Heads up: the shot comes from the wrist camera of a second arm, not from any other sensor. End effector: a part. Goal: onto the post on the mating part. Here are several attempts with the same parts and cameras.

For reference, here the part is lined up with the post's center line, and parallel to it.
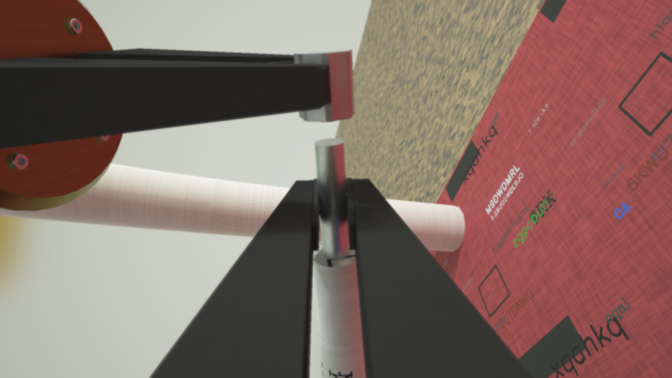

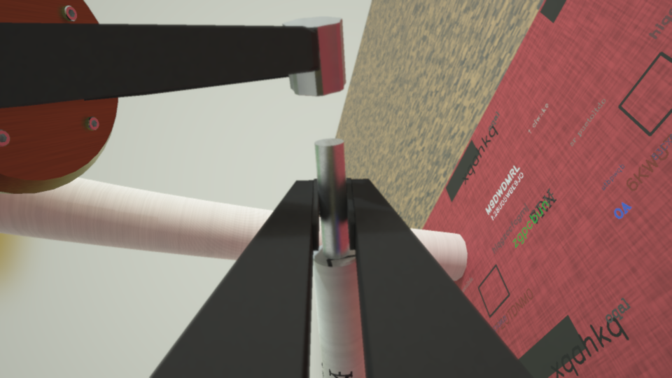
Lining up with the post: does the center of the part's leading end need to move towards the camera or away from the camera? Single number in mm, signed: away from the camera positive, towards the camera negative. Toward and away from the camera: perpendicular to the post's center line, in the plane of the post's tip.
-2
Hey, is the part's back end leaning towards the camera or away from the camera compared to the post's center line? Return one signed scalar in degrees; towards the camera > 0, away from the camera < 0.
+10
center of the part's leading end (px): (318, 87)
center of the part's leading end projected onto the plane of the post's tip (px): (322, 140)

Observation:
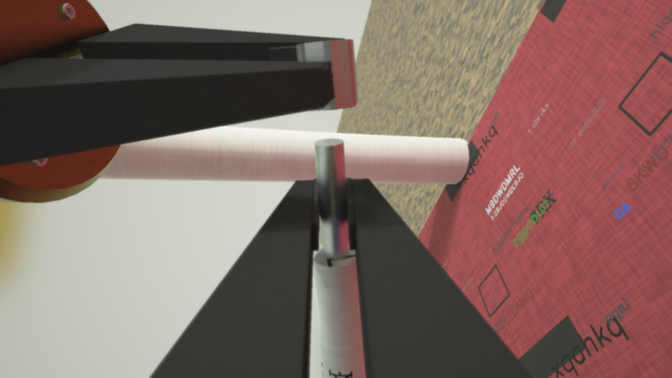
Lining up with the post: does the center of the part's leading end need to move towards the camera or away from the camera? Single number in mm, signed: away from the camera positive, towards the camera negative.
-2
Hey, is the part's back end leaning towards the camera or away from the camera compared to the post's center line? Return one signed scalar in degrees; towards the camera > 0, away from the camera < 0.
-4
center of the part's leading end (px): (331, 107)
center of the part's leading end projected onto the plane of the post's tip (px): (333, 140)

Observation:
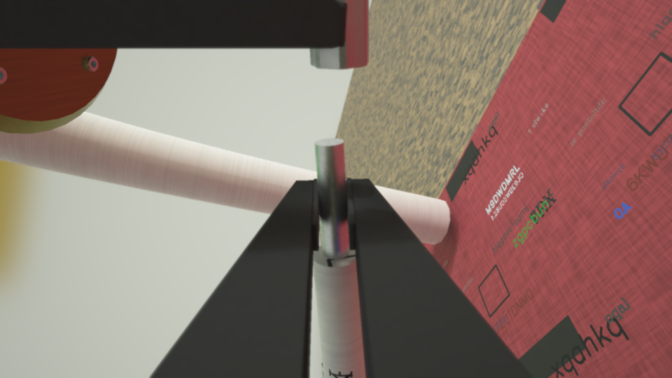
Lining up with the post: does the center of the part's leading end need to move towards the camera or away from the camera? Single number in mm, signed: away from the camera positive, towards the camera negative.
+1
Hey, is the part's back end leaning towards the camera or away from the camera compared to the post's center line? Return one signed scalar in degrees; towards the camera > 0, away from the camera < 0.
+5
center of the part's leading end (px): (340, 64)
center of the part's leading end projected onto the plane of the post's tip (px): (344, 141)

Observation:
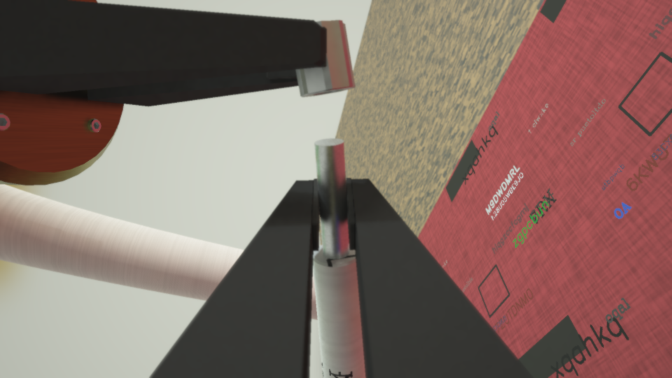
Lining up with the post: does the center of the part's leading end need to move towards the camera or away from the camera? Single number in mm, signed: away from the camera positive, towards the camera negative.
-2
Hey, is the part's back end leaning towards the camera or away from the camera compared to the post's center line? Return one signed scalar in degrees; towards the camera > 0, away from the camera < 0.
-11
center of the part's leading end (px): (328, 92)
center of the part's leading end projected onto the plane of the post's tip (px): (331, 140)

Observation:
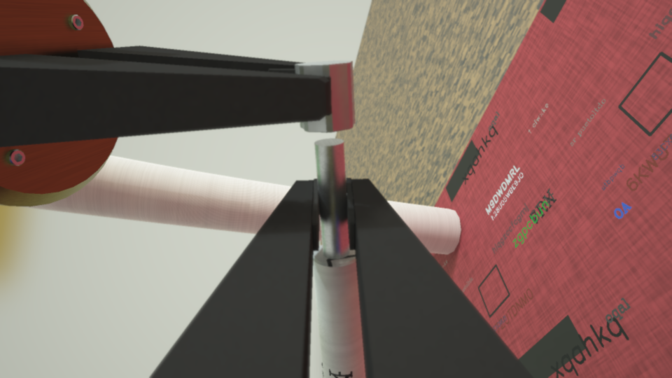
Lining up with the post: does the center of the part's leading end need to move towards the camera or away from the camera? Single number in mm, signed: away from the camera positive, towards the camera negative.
0
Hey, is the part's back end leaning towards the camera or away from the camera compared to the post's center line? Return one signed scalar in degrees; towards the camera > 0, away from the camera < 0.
-1
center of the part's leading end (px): (328, 126)
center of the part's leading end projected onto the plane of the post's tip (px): (329, 142)

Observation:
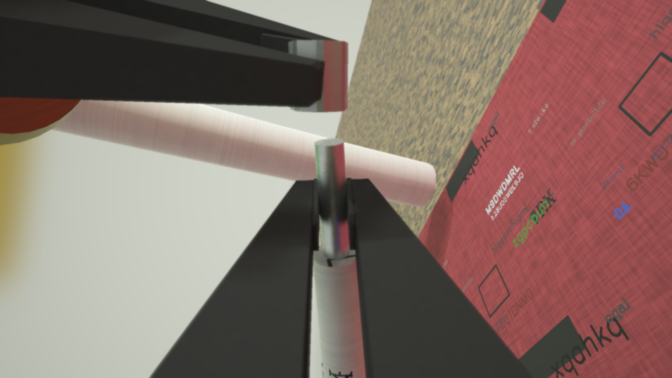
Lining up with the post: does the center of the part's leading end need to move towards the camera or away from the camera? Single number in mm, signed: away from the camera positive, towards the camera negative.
+3
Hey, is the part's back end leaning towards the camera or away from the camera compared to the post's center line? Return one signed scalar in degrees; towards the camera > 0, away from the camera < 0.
-5
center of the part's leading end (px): (319, 109)
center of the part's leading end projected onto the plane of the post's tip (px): (321, 145)

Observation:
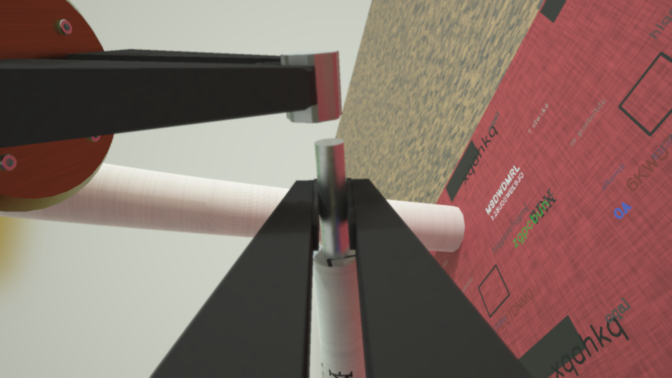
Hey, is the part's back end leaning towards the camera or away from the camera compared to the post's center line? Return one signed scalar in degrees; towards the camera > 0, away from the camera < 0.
0
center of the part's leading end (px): (314, 117)
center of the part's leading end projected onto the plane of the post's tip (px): (316, 142)
